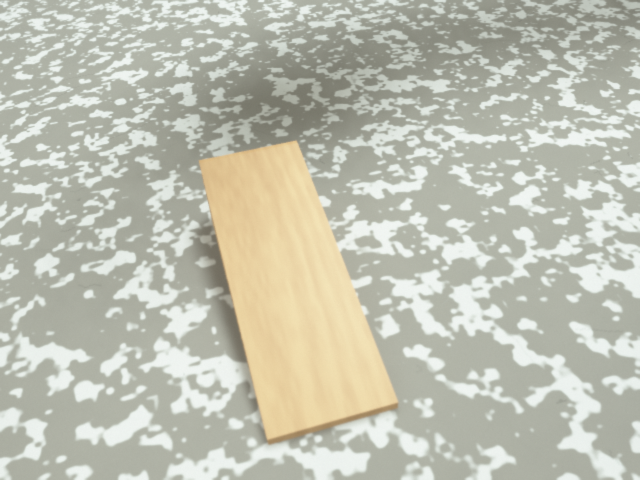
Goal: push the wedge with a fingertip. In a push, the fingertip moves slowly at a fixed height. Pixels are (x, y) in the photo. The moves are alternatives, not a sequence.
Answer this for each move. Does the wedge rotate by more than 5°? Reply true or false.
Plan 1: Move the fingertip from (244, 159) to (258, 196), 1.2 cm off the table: false
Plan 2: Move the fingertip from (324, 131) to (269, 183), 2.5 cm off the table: true
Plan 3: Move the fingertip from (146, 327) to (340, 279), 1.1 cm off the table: true
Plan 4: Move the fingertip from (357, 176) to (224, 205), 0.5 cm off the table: true
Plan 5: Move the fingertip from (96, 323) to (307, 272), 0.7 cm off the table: true
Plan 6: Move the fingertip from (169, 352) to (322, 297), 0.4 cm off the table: true
